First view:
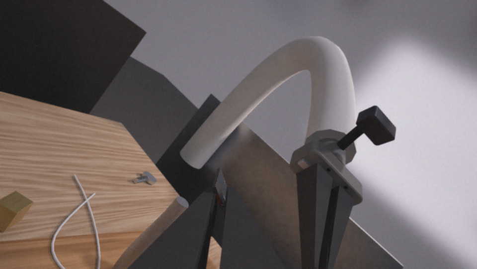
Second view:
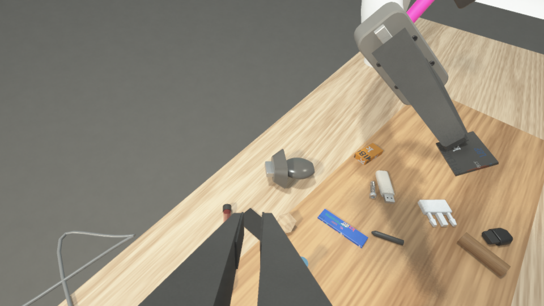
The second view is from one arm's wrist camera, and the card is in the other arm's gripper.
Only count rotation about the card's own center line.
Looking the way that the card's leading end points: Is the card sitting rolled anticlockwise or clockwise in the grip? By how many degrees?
18 degrees anticlockwise
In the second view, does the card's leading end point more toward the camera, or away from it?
Toward
